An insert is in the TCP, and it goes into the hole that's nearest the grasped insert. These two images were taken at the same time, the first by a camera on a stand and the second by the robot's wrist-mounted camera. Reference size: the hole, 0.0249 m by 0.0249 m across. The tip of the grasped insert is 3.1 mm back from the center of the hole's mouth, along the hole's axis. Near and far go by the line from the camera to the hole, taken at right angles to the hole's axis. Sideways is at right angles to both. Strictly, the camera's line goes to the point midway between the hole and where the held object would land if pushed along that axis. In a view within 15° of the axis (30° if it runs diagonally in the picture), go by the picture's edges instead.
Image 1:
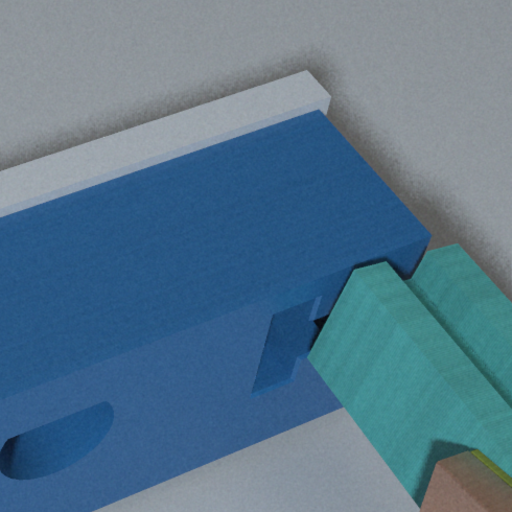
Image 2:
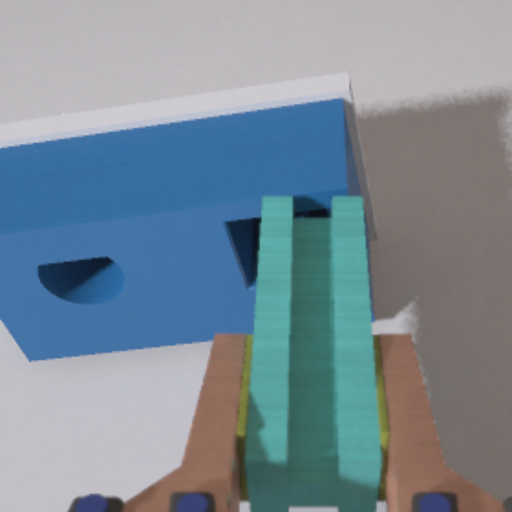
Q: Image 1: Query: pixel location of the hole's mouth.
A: (321, 334)

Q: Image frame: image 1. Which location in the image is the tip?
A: (380, 301)

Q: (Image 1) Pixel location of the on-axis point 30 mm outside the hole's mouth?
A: (418, 461)

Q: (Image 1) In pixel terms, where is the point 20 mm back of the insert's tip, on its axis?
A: (449, 385)

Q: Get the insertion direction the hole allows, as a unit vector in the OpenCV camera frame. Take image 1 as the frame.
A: [-0.42, -0.73, 0.54]

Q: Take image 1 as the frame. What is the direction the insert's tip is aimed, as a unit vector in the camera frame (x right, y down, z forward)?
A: [-0.42, -0.73, 0.54]

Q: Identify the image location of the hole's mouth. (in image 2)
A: (286, 251)

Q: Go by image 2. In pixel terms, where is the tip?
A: (312, 231)

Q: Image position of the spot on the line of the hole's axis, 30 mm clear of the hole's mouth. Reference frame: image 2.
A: (282, 350)

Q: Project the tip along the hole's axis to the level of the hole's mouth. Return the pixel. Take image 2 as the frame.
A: (312, 222)

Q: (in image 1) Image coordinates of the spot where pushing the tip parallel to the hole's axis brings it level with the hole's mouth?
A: (370, 289)

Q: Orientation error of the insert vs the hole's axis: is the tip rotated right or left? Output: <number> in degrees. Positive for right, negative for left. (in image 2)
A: 0

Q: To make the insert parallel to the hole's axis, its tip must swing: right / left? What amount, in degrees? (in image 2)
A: 0°

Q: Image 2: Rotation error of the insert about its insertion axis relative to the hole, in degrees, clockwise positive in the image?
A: +10

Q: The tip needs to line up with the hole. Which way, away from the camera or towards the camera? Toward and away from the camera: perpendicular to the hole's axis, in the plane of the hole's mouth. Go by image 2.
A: Away

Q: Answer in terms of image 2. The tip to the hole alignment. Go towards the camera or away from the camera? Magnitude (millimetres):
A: 10 mm away
